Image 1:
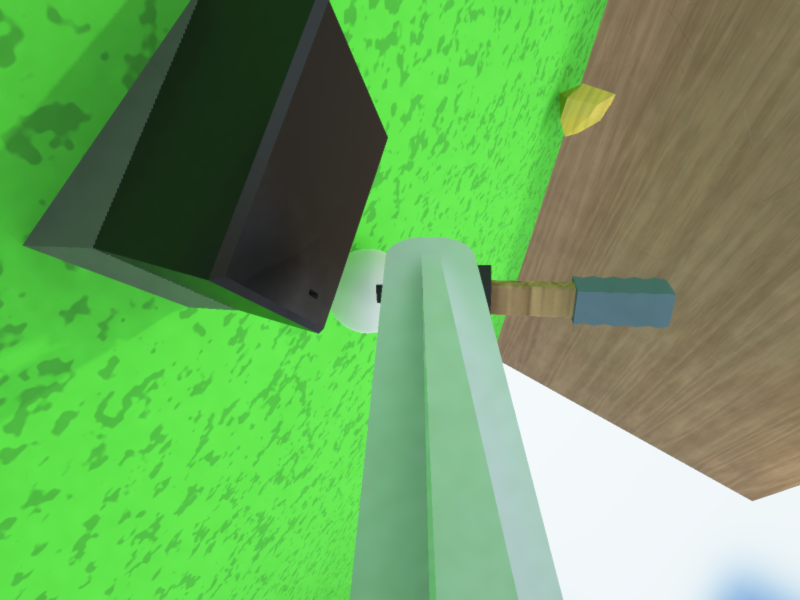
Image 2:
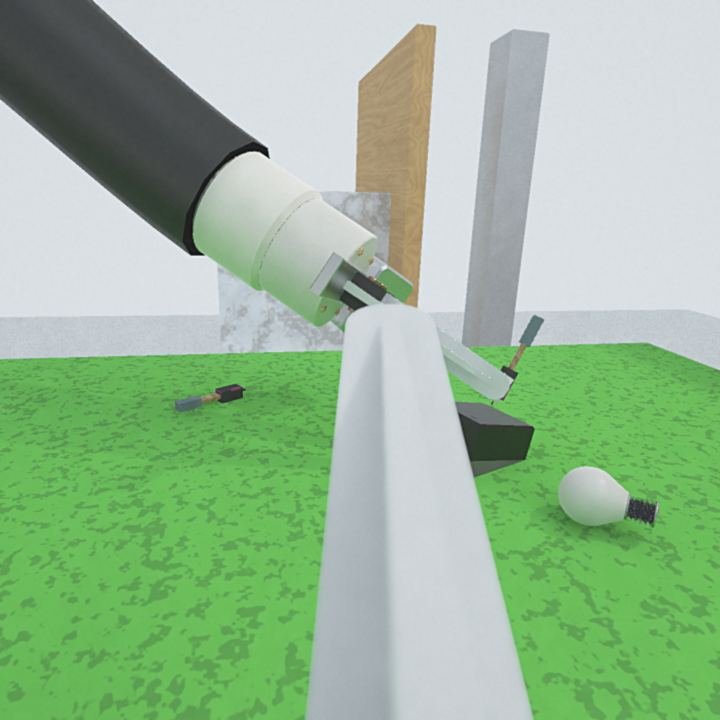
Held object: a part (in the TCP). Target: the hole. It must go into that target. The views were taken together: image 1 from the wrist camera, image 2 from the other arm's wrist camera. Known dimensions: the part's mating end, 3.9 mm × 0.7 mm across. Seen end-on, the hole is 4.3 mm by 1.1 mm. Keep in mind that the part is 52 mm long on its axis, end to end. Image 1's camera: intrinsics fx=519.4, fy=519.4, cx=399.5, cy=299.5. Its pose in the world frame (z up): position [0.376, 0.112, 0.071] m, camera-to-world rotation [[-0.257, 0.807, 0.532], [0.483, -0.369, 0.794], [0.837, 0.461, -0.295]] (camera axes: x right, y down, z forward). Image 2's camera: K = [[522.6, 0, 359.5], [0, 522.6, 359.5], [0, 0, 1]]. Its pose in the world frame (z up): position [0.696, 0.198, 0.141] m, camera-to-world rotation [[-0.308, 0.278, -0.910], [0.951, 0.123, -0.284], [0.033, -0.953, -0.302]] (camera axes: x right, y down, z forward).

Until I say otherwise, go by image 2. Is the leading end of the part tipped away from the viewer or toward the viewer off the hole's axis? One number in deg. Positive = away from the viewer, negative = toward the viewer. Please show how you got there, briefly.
If it were straight, the part would be seen about 79° from end-on
It's seen about 87° from end-on
Its rear end leans 87 - 79 = 8° away from the viewer, so its leading end points toward the viewer
Answer: -8
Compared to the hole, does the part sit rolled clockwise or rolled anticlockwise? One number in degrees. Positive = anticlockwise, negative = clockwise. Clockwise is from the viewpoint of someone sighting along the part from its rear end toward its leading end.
-49
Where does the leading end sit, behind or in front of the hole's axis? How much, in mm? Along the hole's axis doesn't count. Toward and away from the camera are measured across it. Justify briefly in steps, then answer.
Image 2: leading end at (491, 404), hole at (473, 417)
Image 1: leading end at (376, 293), hole at (313, 294)
Let g be the gap along the axis, d the offset away from image 2's camera, and s the offset to the right in image 2
s ≈ 6.9 mm
In image 2 it looks 9.3 mm out along the axis: 0.98 g + 0.22 d = 9.3
In image 1 it looks -3.2 mm across the axis (down is positive): -0.85 d - 0.53 s = -3.2
Solving: g = 9.6 mm, d = -0.5 mm
Answer: In front, 0.5 mm
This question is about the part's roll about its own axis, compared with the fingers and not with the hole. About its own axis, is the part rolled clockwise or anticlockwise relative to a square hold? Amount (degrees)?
Clockwise, 3°
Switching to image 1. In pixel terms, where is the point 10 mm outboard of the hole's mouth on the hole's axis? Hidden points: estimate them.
(363, 307)
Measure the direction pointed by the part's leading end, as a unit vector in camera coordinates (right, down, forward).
[-0.99, -0.03, 0.15]
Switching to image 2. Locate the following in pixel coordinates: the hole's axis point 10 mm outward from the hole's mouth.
(478, 399)
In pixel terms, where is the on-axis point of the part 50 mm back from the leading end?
(537, 320)
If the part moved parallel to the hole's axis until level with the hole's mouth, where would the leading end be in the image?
(486, 421)
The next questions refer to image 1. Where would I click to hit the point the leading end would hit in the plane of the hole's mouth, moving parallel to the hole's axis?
(330, 281)
